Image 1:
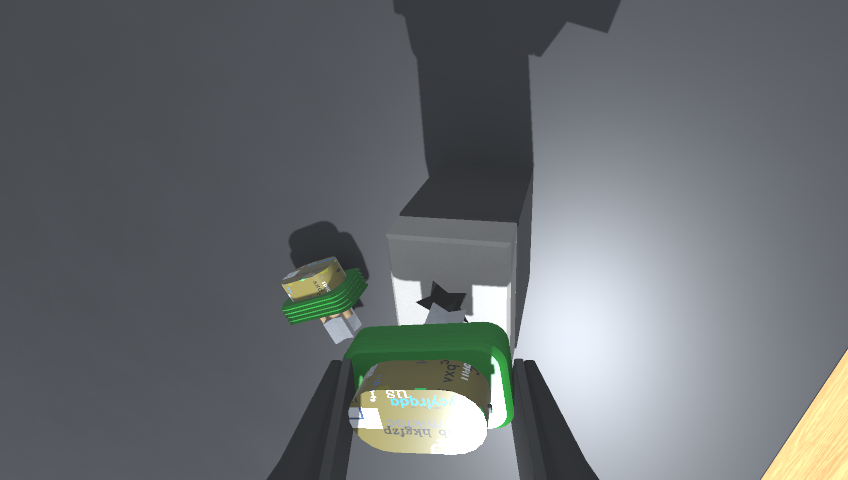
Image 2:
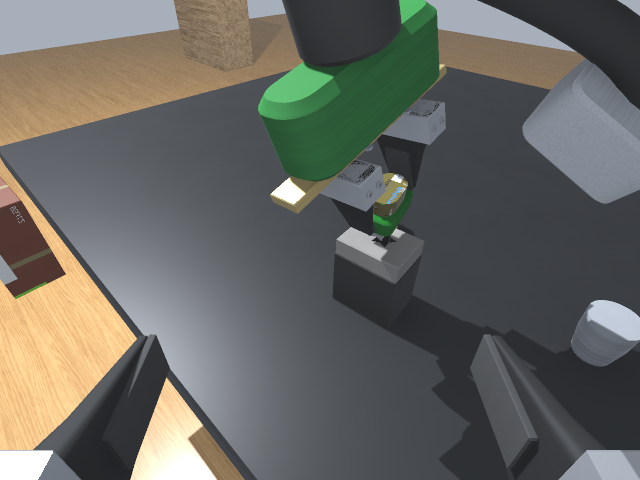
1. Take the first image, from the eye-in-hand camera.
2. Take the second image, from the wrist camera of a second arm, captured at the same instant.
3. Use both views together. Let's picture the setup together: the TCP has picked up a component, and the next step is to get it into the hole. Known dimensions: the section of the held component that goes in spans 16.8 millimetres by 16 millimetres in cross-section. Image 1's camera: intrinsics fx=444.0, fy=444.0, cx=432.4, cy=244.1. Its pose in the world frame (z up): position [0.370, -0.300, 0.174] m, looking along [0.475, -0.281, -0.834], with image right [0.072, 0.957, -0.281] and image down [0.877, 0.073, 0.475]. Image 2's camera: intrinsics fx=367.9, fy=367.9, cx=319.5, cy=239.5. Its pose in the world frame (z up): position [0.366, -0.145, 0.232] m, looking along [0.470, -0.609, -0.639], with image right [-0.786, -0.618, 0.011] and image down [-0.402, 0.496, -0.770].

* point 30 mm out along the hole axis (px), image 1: (414, 373)
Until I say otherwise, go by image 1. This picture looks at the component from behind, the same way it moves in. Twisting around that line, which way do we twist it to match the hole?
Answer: Clockwise.
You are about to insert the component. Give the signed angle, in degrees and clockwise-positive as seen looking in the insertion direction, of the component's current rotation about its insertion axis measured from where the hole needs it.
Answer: -8°
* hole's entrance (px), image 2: (383, 238)
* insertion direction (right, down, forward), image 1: [0.28, -0.47, 0.83]
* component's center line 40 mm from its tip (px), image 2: (388, 188)
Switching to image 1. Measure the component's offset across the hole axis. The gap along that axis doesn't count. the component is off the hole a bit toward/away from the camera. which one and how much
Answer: away, 2.2 mm
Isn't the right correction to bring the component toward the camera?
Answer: Yes
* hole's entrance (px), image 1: (443, 305)
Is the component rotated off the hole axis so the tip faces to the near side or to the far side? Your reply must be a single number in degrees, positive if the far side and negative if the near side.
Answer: 7
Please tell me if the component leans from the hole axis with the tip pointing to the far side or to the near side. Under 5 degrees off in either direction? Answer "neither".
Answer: far side
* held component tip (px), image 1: (446, 324)
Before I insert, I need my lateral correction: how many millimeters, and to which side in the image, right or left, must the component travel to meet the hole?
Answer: 3.1 mm, left
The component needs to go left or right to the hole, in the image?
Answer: Left
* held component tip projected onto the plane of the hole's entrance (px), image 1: (450, 314)
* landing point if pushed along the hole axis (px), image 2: (378, 238)
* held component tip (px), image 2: (379, 232)
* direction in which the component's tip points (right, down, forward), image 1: [0.20, -0.39, 0.90]
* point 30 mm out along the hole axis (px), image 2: (389, 203)
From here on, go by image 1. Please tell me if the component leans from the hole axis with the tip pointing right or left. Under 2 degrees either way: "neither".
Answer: left
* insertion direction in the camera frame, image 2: [-0.01, 0.77, 0.64]
